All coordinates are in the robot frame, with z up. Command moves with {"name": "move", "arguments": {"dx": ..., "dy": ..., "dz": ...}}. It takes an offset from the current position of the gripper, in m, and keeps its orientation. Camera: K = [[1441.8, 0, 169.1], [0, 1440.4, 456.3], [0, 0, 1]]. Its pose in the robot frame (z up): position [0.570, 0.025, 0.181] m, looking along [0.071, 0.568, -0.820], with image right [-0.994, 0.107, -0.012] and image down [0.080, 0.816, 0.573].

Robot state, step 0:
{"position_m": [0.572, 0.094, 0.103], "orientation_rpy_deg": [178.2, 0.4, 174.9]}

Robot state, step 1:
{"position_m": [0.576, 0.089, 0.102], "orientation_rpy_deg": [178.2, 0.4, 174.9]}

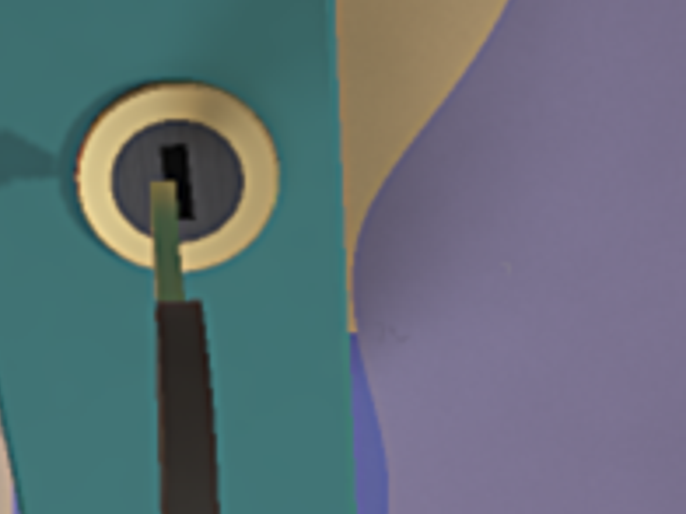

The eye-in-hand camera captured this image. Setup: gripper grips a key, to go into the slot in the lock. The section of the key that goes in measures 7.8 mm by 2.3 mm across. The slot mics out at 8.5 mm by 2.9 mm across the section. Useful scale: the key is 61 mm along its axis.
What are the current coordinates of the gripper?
[0.576, 0.089, 0.102]
